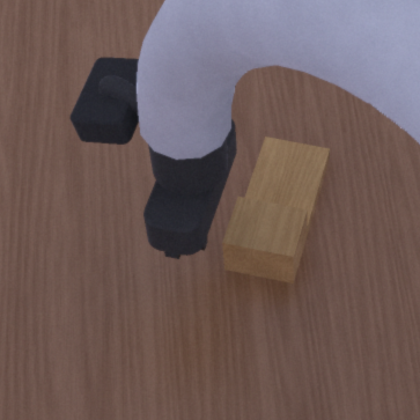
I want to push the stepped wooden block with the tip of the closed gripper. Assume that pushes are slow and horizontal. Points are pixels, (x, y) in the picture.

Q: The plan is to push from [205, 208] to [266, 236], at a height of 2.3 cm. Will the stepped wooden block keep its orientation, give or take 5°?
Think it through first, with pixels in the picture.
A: In the picture, it goes mostly right.
The center of mass is at [274, 217]. Projected to the push's height, it's at [273, 210].
The push's line passes below the center of mass.
Pushing right, below the center of mass, turns it counterclockwise.
Answer: No
